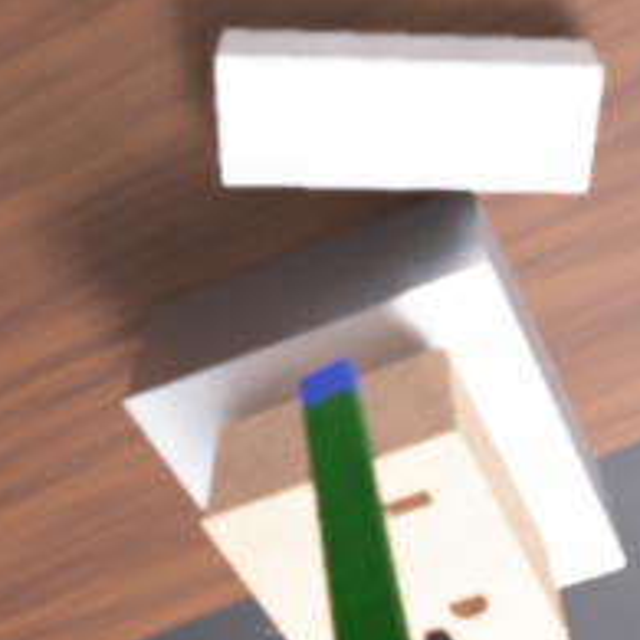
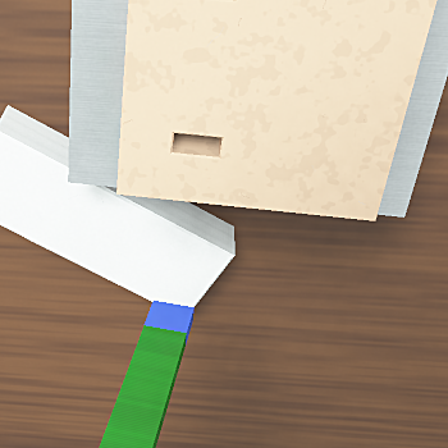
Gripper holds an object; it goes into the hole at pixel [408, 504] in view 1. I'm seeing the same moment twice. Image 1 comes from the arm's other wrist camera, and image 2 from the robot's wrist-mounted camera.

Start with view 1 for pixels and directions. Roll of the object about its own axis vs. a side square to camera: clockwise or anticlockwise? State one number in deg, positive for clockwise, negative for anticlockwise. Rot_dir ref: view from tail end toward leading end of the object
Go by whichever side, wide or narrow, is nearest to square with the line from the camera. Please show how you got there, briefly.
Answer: Across its leading end, its midline runs from x=303, y=388 to x=350, y=364
Square to the camera, that would run from x=300, y=381 to x=353, y=371
So it's rolled about 19° anticlockwise
Answer: -19
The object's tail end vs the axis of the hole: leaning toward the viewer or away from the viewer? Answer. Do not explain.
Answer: toward
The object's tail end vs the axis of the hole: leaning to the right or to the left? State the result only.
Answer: right
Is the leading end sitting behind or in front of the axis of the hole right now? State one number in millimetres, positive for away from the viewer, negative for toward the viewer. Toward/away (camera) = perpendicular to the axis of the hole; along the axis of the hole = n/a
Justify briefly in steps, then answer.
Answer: View 1: leading end at x=327, y=376, hole at x=408, y=504
View 2: leading end at x=173, y=310, hole at x=196, y=145
Let g be the gap along the axis, d the offset away from view 1's camera, and s the offset to the right in view 1
s ≈ -13.2 mm
In view 1 it looks -20.0 mm out along the axis: 0.69 g + 0.72 d + 0.04 s = -20.0
In view 2 it looks 32.5 mm out along the axis: 0.44 g - 0.8 d - 0.4 s = 32.5
Solving: g = 4.6 mm, d = -31.5 mm
Answer: -31.5
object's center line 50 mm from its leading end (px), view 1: x=367, y=614
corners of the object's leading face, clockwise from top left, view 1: x=298, y=380, x=345, y=356, x=355, y=372, x=308, y=396
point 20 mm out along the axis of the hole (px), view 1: x=412, y=593
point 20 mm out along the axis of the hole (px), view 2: x=192, y=202
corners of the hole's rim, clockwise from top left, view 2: x=173, y=133, x=222, y=138, x=219, y=157, x=171, y=153
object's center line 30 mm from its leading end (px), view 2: x=137, y=417
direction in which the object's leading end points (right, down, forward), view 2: [0.25, -0.55, 0.79]
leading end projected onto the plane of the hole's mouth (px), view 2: x=174, y=296
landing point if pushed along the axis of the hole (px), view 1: x=328, y=359
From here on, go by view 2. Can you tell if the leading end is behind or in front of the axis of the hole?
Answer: behind
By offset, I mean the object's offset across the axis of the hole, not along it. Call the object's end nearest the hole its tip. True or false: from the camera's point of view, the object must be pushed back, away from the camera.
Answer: False
